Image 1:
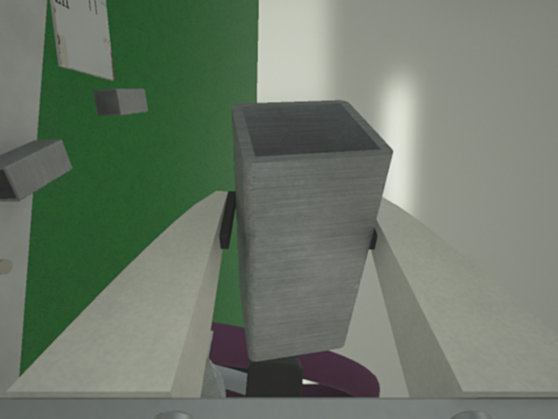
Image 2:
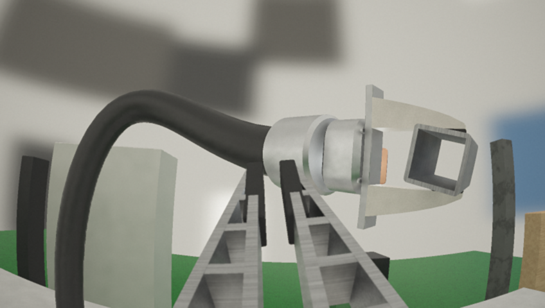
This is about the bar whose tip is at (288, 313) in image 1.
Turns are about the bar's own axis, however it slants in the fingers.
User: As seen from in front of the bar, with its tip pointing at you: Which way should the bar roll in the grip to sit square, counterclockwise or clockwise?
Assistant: counterclockwise
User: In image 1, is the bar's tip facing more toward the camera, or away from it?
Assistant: away
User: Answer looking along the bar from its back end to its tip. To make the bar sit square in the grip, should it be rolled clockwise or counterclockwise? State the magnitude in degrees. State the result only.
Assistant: clockwise, 10°
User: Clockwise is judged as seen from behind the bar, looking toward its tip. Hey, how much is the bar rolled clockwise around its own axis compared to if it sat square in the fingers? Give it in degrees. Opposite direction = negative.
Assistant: -10
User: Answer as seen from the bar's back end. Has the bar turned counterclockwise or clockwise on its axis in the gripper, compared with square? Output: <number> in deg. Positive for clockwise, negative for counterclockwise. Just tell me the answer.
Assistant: -10
